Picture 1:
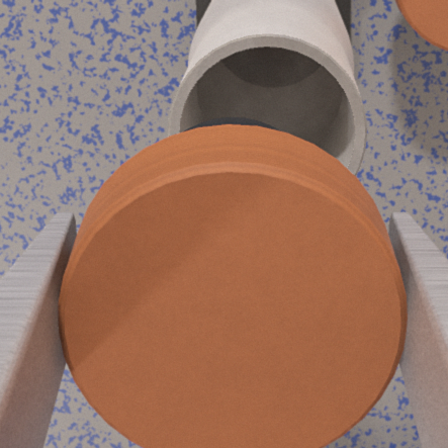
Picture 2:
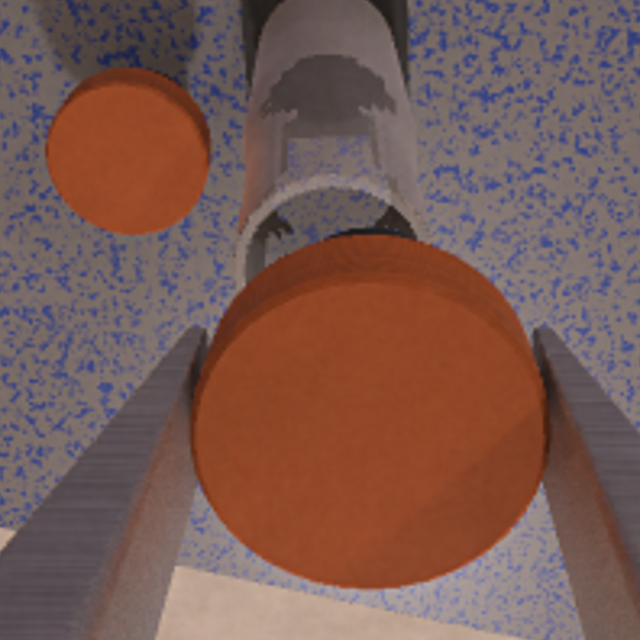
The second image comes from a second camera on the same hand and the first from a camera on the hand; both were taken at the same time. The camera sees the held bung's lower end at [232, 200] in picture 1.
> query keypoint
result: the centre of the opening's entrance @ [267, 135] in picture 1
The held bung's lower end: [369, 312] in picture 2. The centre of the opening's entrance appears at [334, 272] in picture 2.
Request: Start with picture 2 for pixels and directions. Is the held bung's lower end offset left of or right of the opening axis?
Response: Right

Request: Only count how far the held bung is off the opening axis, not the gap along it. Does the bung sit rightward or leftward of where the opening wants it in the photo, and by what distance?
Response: Rightward, 5.7 mm

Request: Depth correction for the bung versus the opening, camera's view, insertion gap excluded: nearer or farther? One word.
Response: farther

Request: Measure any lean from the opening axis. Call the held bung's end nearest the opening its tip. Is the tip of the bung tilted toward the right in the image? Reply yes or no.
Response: yes

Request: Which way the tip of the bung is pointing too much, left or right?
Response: It points too much to the right.

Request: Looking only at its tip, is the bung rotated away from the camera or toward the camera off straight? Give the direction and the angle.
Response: Away from the camera, 5°

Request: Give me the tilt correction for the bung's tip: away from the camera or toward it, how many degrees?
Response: Toward the camera, 5°
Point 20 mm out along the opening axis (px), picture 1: [265, 161]
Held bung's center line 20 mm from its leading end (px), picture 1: [232, 248]
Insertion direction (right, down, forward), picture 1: [0.04, -0.35, 0.94]
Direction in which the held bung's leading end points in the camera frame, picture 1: [0.00, -0.43, 0.90]
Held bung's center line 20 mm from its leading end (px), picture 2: [369, 362]
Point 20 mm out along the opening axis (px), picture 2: [336, 320]
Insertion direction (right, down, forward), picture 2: [-0.04, -0.51, 0.86]
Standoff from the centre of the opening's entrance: 27.0 mm
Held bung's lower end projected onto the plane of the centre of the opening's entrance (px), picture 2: [363, 247]
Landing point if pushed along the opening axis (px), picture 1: [238, 160]

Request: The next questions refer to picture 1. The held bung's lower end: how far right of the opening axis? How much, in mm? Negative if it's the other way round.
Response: -5.5

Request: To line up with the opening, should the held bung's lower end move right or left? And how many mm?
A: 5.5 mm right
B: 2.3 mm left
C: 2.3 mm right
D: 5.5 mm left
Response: A

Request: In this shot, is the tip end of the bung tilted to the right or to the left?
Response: It's tilted to the left.

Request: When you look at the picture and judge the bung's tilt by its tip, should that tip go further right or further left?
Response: The tip should go further right.
